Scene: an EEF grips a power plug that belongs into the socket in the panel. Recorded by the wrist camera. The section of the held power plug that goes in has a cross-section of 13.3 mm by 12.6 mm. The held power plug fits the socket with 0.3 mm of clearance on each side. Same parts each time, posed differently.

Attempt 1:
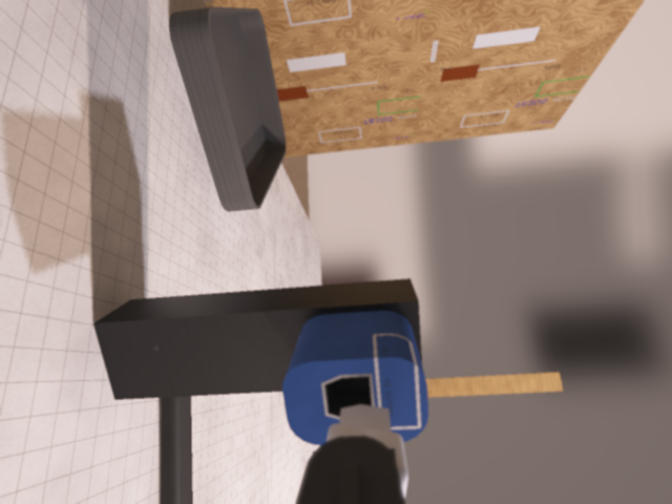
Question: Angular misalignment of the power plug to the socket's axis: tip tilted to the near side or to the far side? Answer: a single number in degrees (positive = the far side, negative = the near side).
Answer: 7.6
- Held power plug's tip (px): (362, 427)

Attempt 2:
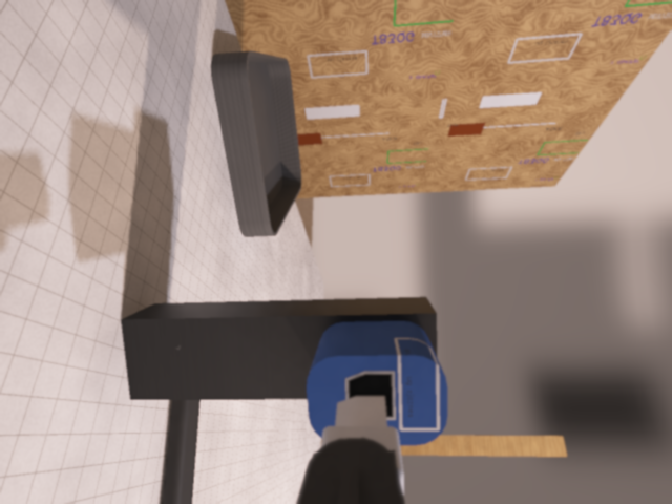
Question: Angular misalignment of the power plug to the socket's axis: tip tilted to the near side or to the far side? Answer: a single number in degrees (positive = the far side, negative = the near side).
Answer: -7.3
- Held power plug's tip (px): (361, 417)

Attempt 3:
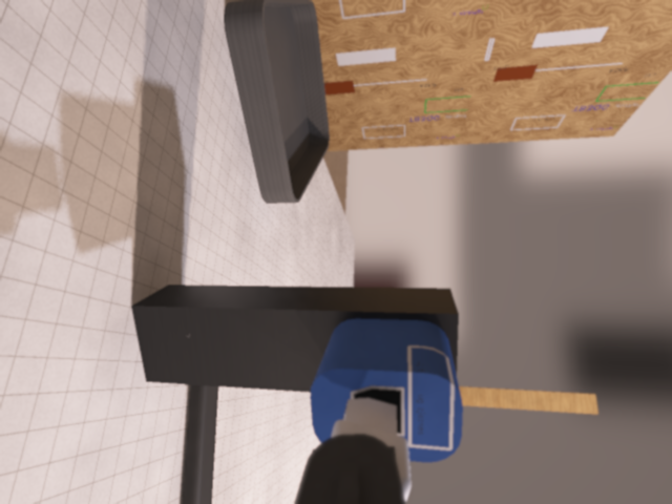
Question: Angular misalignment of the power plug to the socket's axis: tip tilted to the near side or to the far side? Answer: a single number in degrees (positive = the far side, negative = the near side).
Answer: 2.1
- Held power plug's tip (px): (367, 419)

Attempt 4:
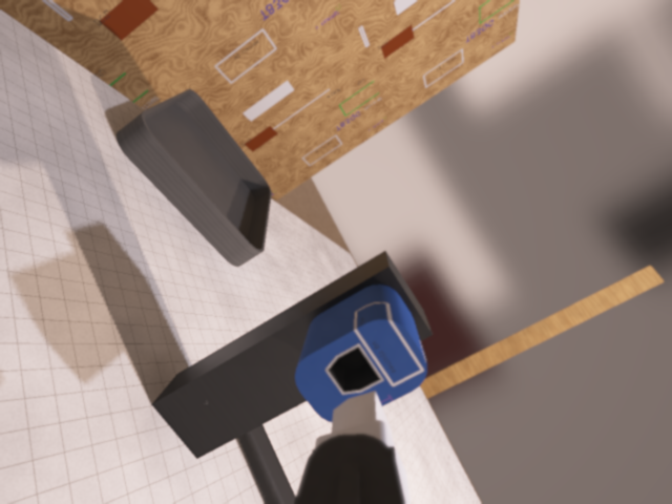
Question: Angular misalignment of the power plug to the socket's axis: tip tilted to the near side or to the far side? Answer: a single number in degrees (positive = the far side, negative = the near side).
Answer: 0.0
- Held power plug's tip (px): (361, 417)

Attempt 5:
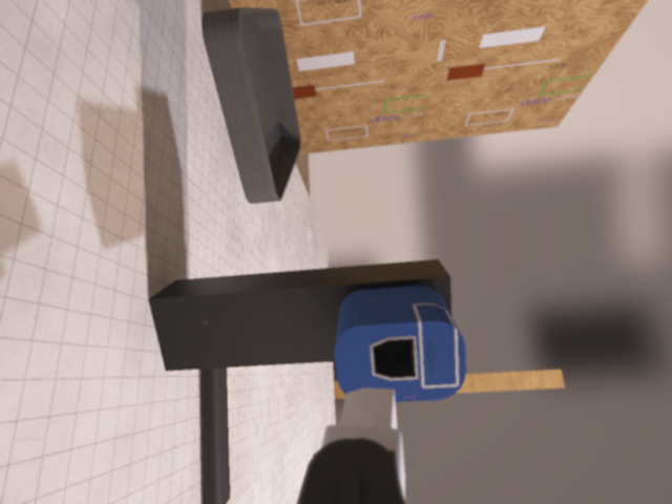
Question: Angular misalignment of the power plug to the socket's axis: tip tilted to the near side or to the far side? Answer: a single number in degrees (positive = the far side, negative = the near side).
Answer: -8.5
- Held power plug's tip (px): (371, 406)

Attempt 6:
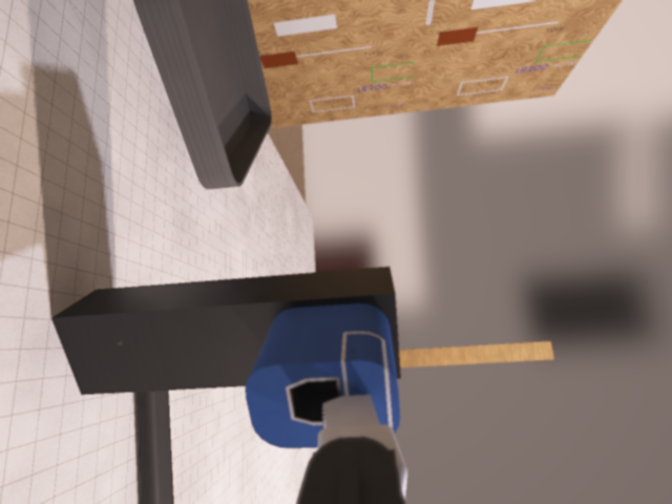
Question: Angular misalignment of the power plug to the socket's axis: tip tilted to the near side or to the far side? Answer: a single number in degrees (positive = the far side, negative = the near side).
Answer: 4.7
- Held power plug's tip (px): (346, 416)

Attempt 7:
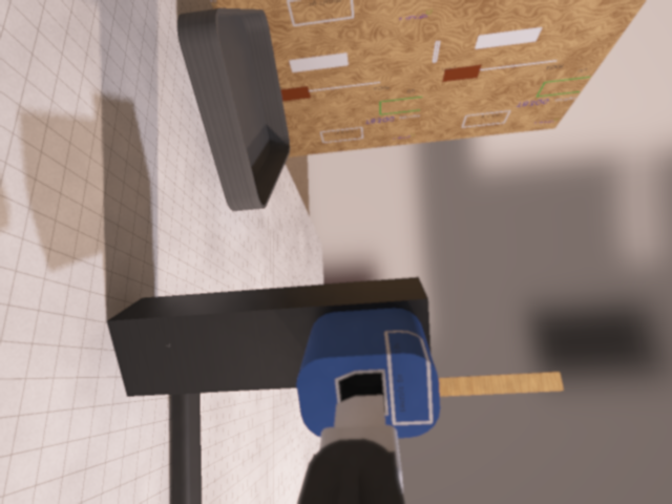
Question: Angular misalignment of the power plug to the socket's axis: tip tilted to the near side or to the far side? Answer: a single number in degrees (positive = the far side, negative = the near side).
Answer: 0.0
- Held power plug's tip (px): (361, 417)

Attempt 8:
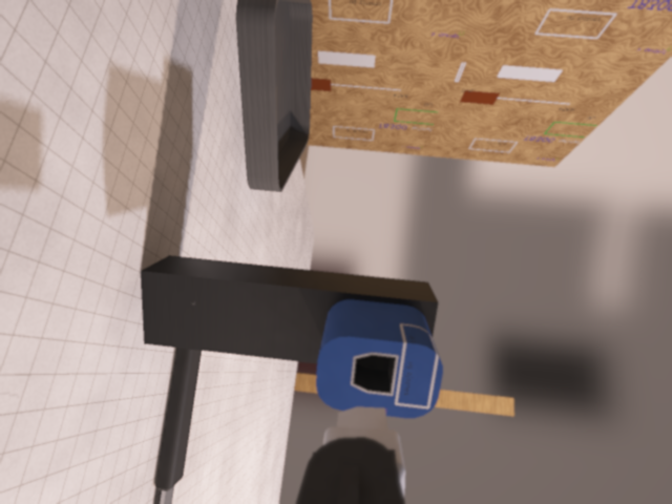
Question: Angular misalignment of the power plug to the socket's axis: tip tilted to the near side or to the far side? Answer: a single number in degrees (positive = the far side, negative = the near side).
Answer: 9.2
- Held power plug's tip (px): (361, 429)
